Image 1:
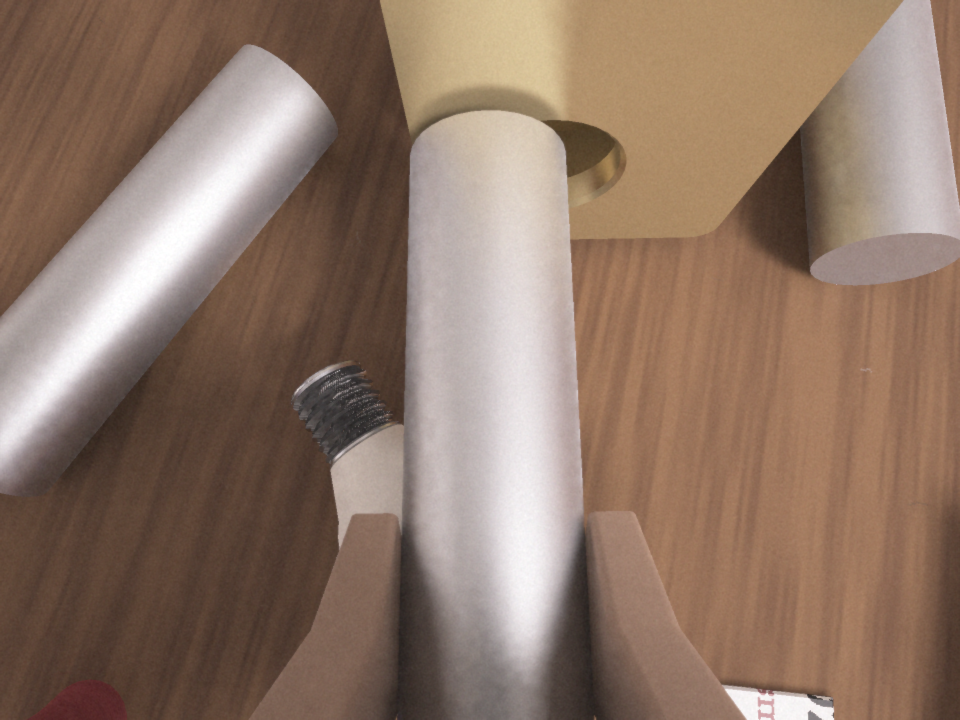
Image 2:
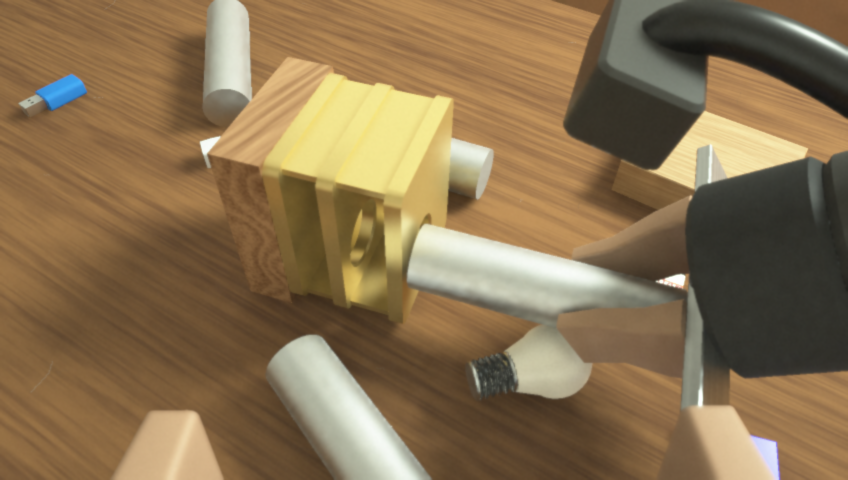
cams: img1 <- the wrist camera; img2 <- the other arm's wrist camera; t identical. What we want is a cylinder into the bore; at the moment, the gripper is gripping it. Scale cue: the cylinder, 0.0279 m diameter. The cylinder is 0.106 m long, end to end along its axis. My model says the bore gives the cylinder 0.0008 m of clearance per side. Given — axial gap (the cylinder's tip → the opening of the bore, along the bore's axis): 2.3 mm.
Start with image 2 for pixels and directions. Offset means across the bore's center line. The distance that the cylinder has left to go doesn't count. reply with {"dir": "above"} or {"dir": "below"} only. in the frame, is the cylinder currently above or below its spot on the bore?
{"dir": "below"}
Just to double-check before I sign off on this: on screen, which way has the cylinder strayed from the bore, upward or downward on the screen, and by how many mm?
Downward, 3.6 mm
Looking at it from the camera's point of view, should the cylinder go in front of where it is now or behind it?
behind
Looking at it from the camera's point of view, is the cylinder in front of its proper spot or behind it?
front
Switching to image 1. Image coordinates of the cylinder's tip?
[487, 161]
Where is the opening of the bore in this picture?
[543, 172]
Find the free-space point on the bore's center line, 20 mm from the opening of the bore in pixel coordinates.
[547, 268]
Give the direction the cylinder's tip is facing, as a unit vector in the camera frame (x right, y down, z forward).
[-0.01, -0.97, 0.24]
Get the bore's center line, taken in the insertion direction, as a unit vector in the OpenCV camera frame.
[-0.01, -0.97, 0.24]
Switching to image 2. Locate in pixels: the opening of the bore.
[420, 247]
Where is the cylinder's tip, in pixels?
[418, 255]
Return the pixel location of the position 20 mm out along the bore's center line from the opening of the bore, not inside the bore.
[464, 259]
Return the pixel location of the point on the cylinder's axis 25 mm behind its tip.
[475, 271]
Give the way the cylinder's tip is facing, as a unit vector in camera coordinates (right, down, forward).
[-0.95, -0.24, 0.19]
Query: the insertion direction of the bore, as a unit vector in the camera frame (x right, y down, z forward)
[-0.95, -0.24, 0.19]
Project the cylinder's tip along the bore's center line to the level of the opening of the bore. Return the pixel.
[412, 254]
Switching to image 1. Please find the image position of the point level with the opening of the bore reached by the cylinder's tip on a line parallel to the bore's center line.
[487, 150]
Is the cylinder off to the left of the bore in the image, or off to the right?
It's off to the left.
